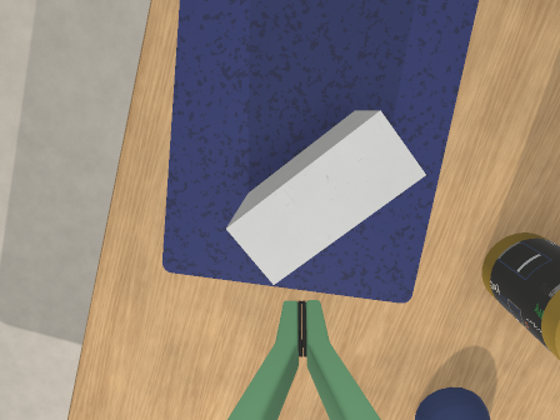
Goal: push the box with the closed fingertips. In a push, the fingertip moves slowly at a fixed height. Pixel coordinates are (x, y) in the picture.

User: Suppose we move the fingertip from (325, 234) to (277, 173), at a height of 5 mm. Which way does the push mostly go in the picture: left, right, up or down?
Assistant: up

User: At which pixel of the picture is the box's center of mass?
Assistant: (319, 185)

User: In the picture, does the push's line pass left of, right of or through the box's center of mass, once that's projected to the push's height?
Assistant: Left of it

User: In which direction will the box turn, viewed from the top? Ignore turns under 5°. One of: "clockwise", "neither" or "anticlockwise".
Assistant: clockwise
